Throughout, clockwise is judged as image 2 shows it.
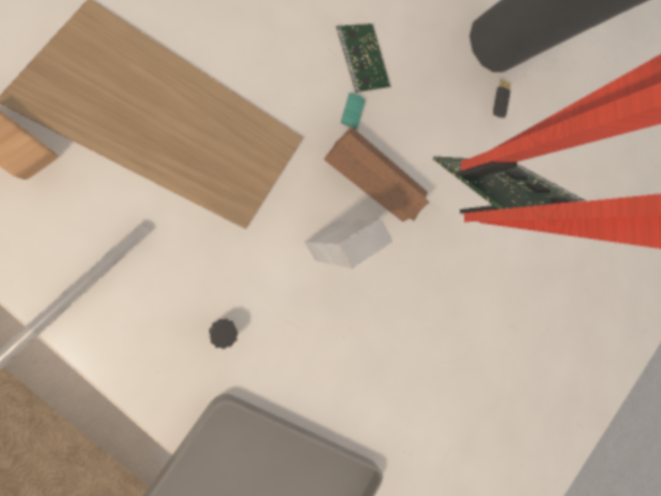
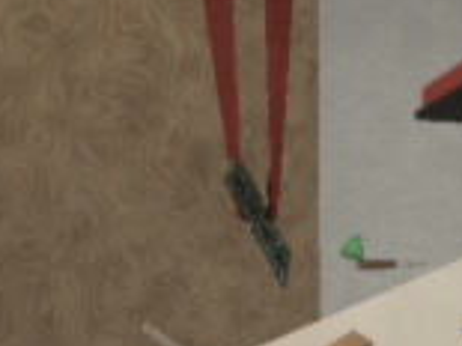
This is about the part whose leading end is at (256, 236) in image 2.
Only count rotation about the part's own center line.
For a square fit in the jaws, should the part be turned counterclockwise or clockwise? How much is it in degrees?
clockwise, 24.6°
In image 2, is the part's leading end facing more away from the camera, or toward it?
toward
